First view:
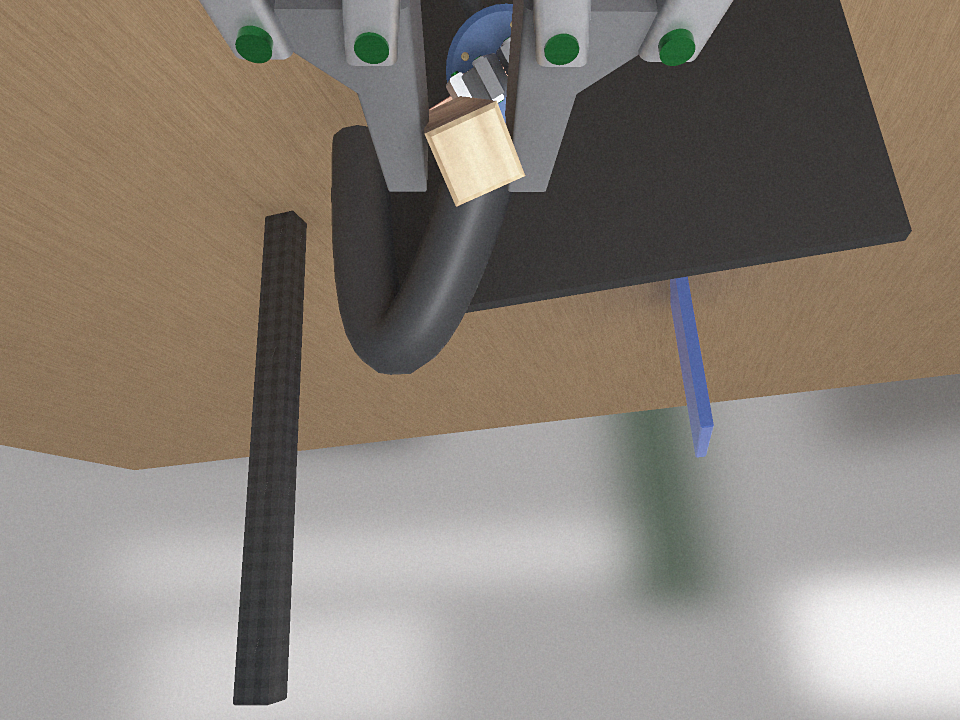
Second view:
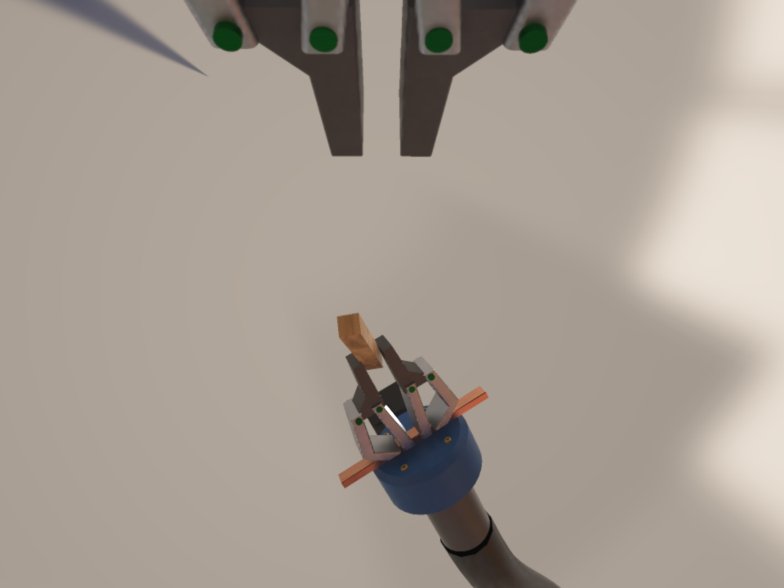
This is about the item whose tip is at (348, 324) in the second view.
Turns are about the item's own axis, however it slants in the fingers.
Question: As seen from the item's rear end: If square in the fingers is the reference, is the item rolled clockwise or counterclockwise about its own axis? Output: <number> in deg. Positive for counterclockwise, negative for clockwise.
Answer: +23.2
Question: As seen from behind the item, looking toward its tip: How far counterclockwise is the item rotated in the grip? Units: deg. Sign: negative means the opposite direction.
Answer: +23.2
